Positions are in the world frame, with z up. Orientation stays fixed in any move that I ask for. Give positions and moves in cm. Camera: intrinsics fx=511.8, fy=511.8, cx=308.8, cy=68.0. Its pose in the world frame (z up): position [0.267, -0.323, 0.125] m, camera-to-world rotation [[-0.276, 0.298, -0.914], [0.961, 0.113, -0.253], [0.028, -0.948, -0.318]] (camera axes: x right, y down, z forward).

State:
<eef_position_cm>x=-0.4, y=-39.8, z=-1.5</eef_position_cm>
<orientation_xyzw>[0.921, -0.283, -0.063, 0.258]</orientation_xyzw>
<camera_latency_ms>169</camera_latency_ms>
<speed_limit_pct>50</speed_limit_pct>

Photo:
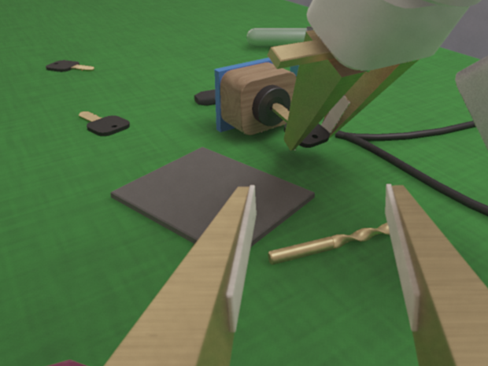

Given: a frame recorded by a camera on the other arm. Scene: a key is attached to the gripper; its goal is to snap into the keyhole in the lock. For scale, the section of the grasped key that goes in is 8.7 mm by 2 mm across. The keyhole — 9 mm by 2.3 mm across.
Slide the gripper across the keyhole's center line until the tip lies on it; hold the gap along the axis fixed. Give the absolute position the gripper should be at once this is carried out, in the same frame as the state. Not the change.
x=-0.5, y=-39.7, z=-1.8

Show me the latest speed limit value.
50%
